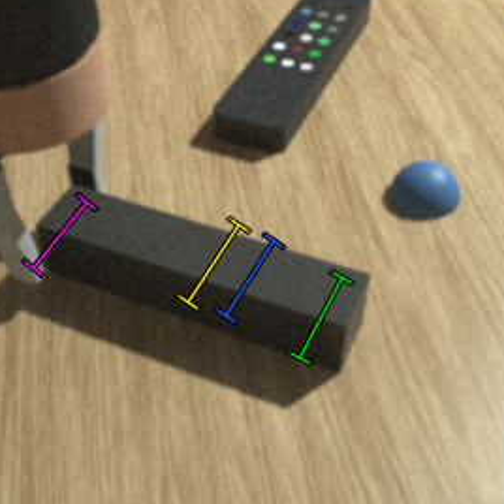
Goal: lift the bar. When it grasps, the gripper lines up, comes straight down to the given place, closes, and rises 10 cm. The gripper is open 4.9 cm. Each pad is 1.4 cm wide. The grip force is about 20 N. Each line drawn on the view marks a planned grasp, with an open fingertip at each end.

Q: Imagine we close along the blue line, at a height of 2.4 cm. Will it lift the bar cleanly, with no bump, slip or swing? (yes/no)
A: yes
